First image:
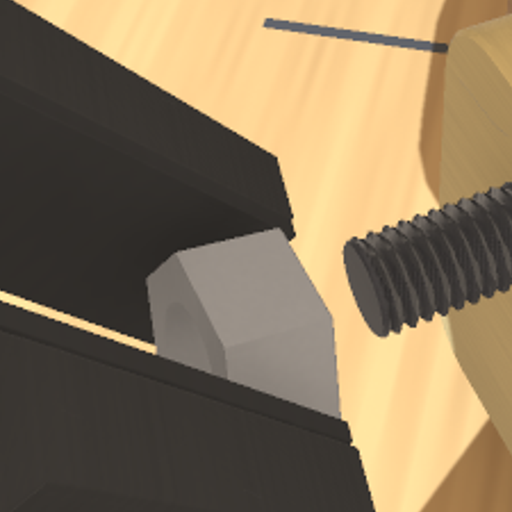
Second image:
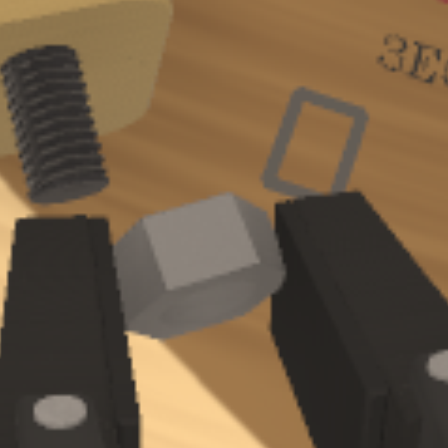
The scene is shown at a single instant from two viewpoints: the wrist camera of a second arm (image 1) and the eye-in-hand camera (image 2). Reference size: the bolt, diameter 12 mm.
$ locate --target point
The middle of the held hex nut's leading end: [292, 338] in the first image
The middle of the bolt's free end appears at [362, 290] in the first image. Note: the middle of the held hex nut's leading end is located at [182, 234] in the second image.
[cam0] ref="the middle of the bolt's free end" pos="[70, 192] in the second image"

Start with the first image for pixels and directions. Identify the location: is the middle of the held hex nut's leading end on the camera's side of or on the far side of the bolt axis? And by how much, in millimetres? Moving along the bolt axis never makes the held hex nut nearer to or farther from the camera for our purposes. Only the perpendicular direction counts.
camera's side, 17.9 mm
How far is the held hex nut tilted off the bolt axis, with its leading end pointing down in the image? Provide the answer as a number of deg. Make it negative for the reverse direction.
4.7
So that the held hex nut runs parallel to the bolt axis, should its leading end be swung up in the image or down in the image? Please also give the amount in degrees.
up, 4.7°
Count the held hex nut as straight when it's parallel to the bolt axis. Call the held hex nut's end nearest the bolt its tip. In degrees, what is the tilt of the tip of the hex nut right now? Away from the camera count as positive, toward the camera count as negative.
+11.8°
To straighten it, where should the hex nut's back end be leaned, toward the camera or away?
It should be leaned away from the camera.
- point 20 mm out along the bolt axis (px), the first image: [189, 355]
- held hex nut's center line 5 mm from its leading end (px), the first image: [243, 352]
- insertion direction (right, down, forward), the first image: [0.90, -0.32, 0.30]
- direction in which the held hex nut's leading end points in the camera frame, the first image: [0.85, -0.21, 0.48]
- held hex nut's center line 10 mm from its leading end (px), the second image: [208, 302]
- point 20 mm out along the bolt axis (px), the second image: [103, 327]
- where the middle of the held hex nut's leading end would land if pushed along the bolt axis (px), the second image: [158, 148]
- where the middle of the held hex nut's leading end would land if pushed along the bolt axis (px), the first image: [408, 294]
